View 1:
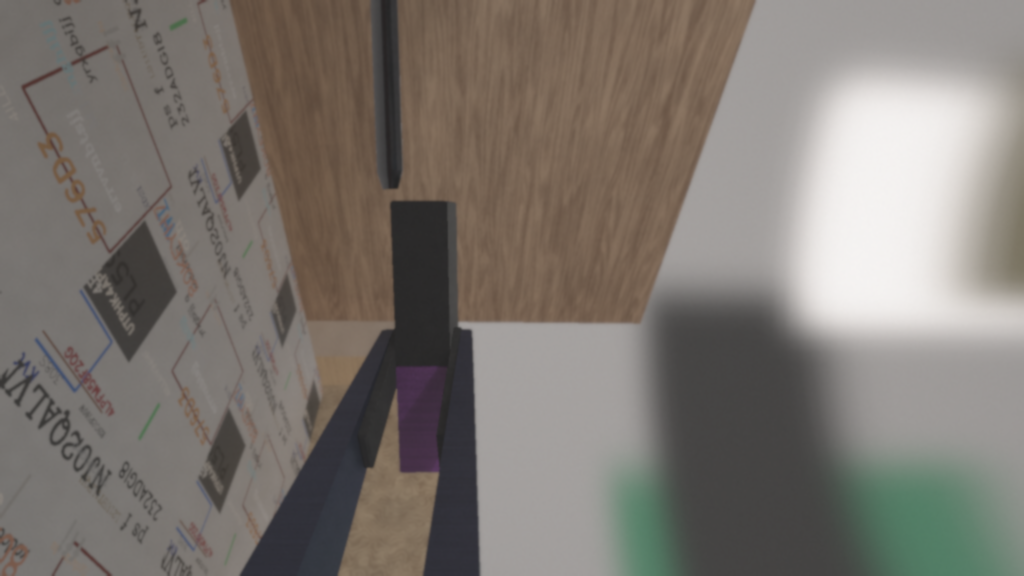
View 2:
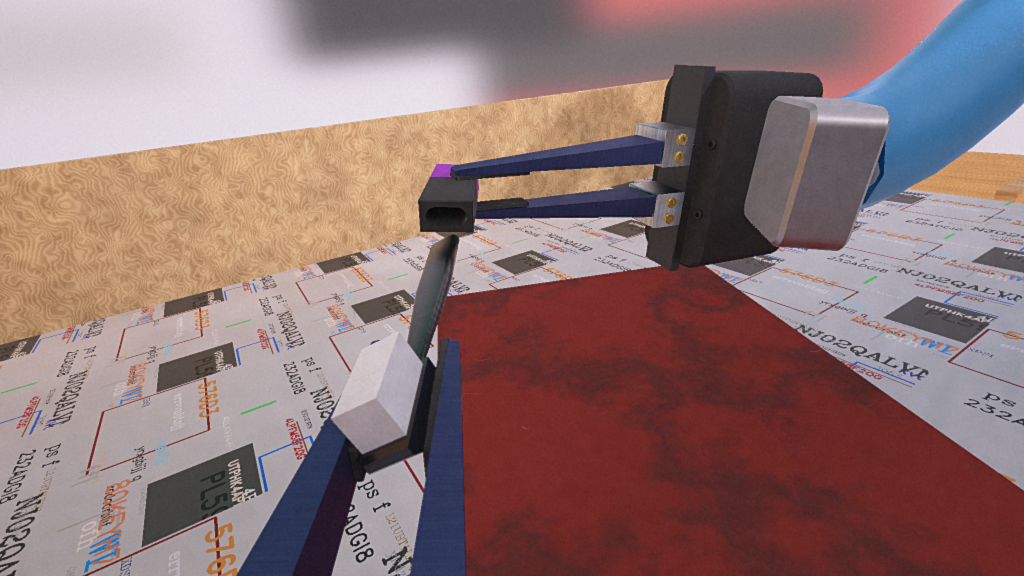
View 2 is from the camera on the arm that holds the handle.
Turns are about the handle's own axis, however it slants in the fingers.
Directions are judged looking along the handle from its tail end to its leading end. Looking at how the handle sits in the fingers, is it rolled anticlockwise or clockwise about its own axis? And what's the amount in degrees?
anticlockwise, 28°
